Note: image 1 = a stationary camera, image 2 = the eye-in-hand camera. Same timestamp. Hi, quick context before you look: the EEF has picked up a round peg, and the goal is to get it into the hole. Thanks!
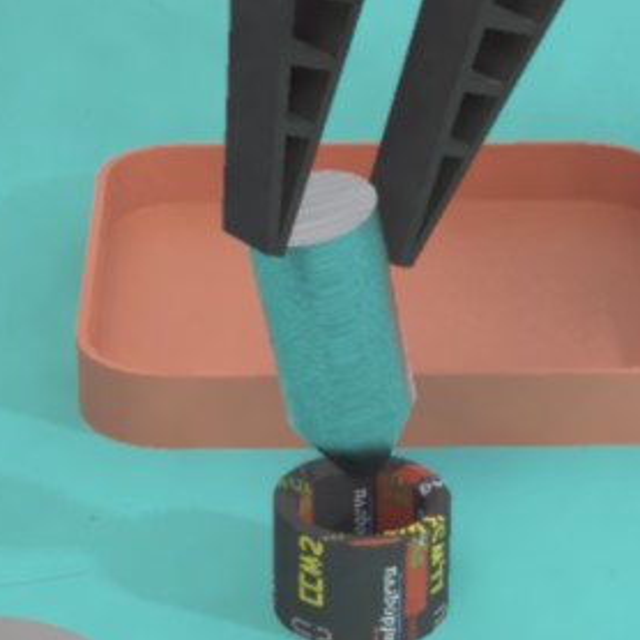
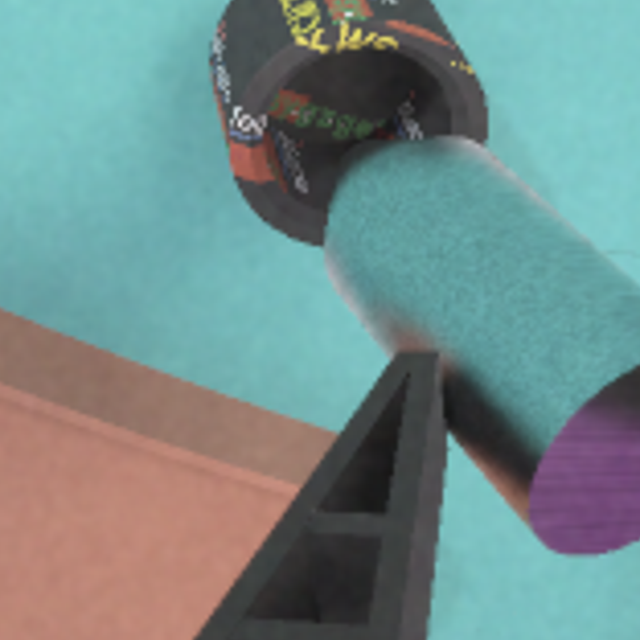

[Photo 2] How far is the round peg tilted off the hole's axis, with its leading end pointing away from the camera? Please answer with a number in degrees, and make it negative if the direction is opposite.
-4
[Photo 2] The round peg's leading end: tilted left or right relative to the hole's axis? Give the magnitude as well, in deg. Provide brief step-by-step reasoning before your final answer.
Leading end at x=366, y=170
50 mm back along its center line: x=574, y=391
If it were straight, that would be at x=472, y=420
The difference has a component of 106.7 px right
At about 9.74 px/mm, that's 106.7 / 9.74 = 11.0 mm
Its rear end leans asin(11.0 / 50) = 13° that way, so its leading end points left
=> left, 13°
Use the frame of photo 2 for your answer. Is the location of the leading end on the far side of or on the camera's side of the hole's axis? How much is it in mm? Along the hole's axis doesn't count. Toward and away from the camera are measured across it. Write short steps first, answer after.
Photo 2: leading end at x=366, y=170, hole at x=361, y=141
Photo 1: leading end at x=364, y=464, hole at x=362, y=495
Let g be the gap along the axis, d the offset away from photo 2's camera, and s the offset to the right in photo 2
s ≈ -0.9 mm
In photo 2 it looks 3.8 mm out along the axis: 0.54 g + 0.84 d = 3.8
In photo 1 it looks 6.2 mm out along the axis: 0.86 g + 0.29 d - 0.41 s = 6.2
Solving: g = 6.7 mm, d = 0.2 mm
=> far side, 0.2 mm
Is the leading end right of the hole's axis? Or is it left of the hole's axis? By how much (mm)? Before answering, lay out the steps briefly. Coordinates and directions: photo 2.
Leading end at x=366, y=170, hole at x=361, y=141
Gap along the axis ≈ 6.7 mm
Pushed straight in, it lands at x=356, y=145
Its miss has a component of 6.5 px left
Scale that way ≈ 7.33 px/mm
Offset = 6.5 / 7.33 = 0.9 mm
=> left, 0.9 mm
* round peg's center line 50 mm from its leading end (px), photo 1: x=319, y=259
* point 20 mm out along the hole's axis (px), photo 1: x=363, y=408
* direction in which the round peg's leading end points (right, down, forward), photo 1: [0.18, 0.83, 0.52]
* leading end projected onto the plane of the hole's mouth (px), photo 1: x=363, y=493
